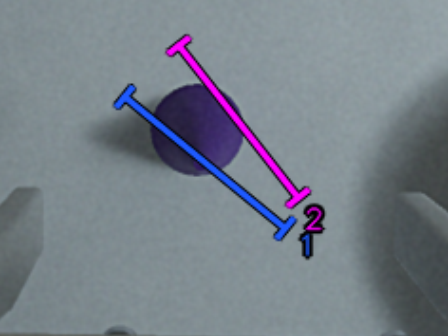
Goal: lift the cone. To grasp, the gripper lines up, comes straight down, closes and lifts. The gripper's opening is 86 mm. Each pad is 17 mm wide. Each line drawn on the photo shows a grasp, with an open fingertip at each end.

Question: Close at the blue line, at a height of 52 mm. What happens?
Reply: It's held firmly, and lifts cleanly.
